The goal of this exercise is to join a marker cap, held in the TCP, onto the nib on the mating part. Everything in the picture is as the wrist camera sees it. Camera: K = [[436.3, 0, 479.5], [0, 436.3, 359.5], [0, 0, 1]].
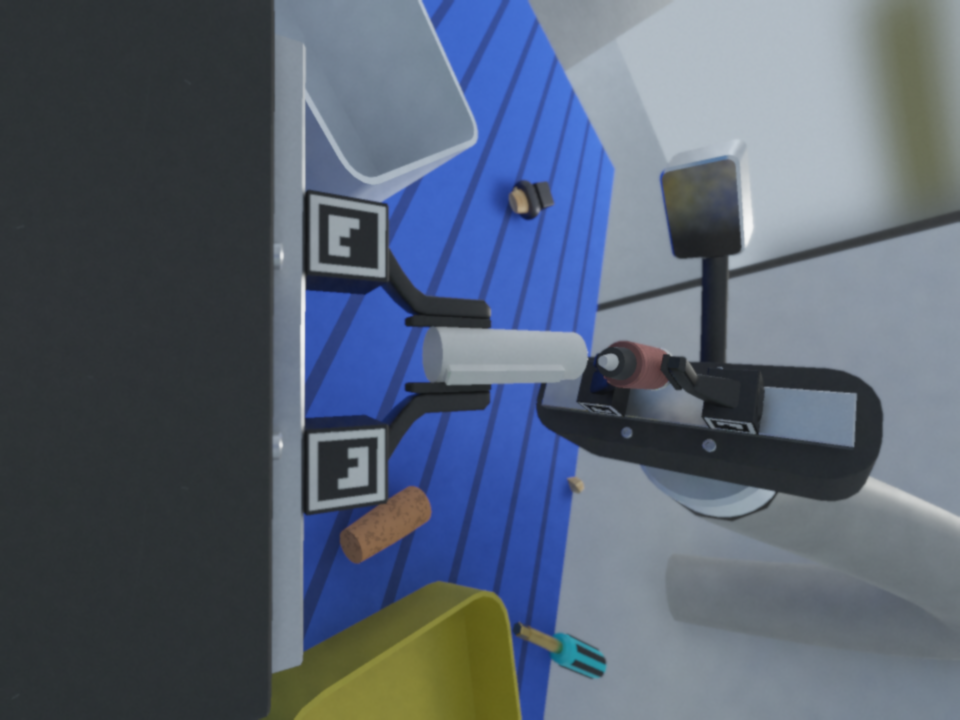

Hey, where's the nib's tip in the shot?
(603, 360)

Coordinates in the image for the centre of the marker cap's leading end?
(572, 356)

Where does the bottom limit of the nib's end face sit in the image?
(602, 366)

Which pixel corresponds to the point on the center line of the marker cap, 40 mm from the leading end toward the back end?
(448, 354)

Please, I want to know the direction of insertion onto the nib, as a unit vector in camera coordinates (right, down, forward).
[0.71, 0.08, 0.70]

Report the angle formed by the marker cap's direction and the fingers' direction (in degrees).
0 degrees

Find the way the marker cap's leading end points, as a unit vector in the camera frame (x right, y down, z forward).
[0.88, 0.00, 0.47]

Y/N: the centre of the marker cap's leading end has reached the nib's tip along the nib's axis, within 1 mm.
No

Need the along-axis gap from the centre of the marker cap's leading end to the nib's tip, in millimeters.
16.9 mm

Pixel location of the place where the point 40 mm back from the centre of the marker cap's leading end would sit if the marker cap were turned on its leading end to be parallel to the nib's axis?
(475, 341)

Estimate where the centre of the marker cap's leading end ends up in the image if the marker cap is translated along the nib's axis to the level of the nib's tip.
(601, 360)

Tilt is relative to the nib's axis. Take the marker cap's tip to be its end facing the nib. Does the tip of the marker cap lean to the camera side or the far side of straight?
It leans to the camera side, by 16°.

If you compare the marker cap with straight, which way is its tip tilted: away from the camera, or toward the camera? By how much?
Toward the camera, 16 degrees

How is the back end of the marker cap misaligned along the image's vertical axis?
Tilted down

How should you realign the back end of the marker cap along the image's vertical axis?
Tilt it up
